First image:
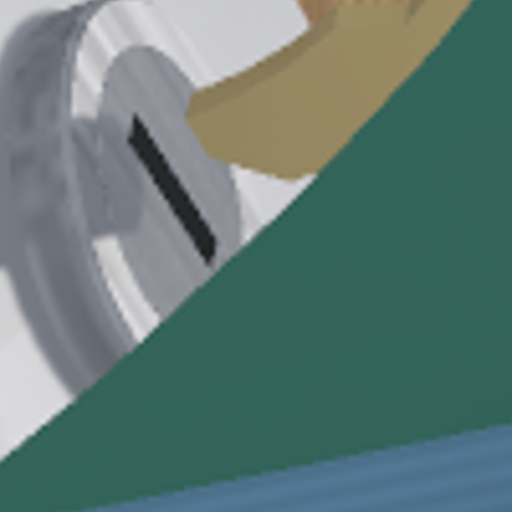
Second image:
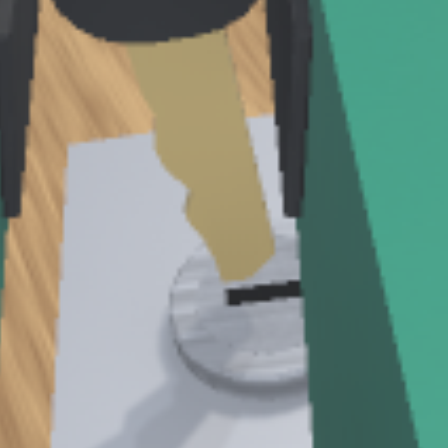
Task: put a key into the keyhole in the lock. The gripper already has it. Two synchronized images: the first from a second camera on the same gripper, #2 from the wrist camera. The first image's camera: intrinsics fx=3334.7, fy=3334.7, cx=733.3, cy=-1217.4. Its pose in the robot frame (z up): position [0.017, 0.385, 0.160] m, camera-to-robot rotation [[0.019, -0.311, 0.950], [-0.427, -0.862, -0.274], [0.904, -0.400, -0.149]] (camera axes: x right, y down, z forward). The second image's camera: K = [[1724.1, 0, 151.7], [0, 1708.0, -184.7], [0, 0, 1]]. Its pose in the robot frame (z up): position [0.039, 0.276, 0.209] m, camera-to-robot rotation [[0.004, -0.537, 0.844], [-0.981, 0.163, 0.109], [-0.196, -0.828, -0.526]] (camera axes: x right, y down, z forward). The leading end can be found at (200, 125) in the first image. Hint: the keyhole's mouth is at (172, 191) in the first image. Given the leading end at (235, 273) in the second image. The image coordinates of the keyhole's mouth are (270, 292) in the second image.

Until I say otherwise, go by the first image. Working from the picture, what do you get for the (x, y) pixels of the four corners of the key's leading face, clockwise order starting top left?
(191, 93), (215, 131), (209, 157), (184, 119)

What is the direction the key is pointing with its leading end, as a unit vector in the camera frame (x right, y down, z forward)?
[-0.90, 0.39, 0.16]

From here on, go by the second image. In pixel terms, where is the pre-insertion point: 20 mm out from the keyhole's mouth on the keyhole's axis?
(234, 141)

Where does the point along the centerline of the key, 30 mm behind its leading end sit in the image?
(175, 38)

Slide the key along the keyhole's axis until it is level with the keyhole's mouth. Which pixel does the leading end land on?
(240, 295)

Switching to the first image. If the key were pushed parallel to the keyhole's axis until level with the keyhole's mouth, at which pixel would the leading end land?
(145, 146)

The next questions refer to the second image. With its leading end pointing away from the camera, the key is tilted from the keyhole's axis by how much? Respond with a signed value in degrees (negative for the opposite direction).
+0.9

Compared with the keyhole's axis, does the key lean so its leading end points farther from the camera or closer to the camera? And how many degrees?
farther, 0.9°
